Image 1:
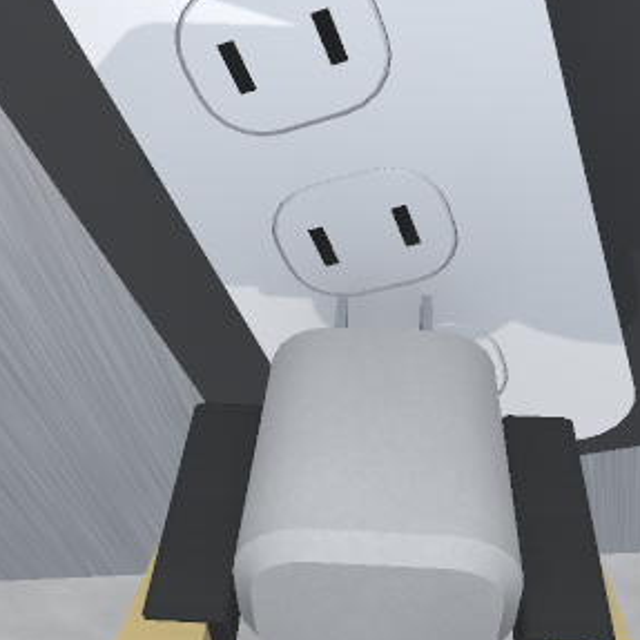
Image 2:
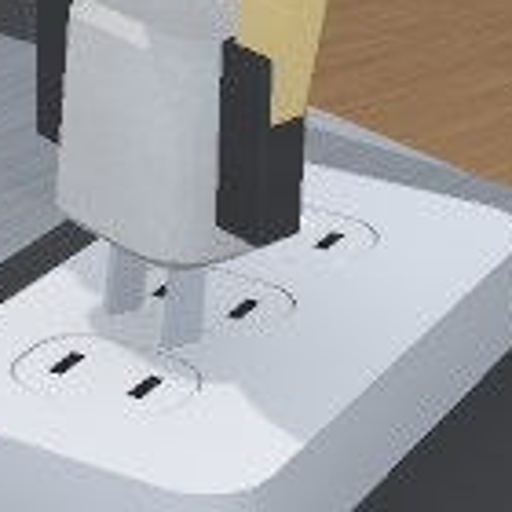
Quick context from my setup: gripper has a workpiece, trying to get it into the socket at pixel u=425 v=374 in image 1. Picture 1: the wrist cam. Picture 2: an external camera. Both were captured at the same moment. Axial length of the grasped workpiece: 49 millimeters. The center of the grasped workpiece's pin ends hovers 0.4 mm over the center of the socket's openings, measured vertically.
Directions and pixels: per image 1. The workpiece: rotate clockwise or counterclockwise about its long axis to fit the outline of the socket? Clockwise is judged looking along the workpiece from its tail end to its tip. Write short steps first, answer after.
Across its tip, its midline runs from x=338, y=306 to x=430, y=309
Matched to the socket, that would run from x=341, y=318 to x=428, y=297
So it's rolled about 20° clockwise
Answer: counterclockwise

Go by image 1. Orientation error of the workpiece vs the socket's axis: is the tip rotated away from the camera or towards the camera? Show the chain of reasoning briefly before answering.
If it were straight, the workpiece would be seen about 42° from end-on
It's seen about 40° from end-on
Its tail end leans 42 - 40 = 2° towards the camera, so its tip points away from the camera
Answer: away

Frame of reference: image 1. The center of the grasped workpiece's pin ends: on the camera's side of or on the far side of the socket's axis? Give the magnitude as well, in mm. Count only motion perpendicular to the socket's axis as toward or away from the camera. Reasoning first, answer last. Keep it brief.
Image 1: tip at x=384, y=308, socket at x=425, y=374
Image 2: tip at x=151, y=326, socket at x=105, y=374
Let g be the gap along the axis, d the offset away from image 1's camera, and s the offset to the right in image 1
s ≈ -6.9 mm
In image 1 it looks -10.0 mm out along the axis: 0.73 g + 0.68 d + 0.02 s = -10.0
In image 2 it looks 7.3 mm out along the axis: 0.89 g - 0.31 d - 0.34 s = 7.3
Solving: g = 0.4 mm, d = -14.9 mm
Answer: 14.9 mm to the camera's side

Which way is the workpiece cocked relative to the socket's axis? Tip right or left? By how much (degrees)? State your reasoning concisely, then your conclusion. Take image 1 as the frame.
Tip at x=384, y=308
30 mm back along its center line: x=379, y=466
If it were straight, that would be at x=374, y=470
The difference has a component of 5.5 px right
At about 8.06 px/mm, that's 5.5 / 8.06 = 0.7 mm
Its tail end leans asin(0.7 / 30) = 1° that way, so its tip points left
Answer: 1 deg left
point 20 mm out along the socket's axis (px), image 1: x=425, y=476
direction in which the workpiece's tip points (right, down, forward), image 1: [0.06, -0.58, 0.81]
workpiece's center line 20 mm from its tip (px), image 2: x=163, y=201
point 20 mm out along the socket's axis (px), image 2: x=111, y=245
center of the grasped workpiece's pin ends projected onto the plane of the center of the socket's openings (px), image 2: x=151, y=329
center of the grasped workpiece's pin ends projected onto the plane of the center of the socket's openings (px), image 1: x=384, y=306
